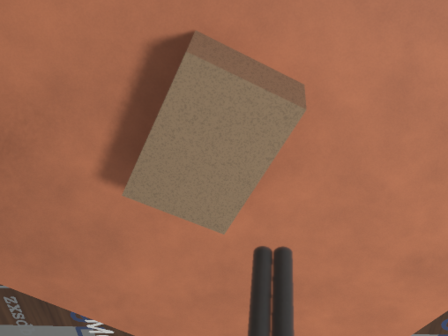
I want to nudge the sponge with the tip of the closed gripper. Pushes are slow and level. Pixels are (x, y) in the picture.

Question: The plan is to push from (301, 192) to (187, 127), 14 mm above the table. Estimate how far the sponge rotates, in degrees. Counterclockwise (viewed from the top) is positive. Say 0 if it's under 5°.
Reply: 0

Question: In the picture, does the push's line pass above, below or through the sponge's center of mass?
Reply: Through it

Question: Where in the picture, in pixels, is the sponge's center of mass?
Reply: (211, 141)

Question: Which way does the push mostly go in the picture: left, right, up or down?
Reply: left
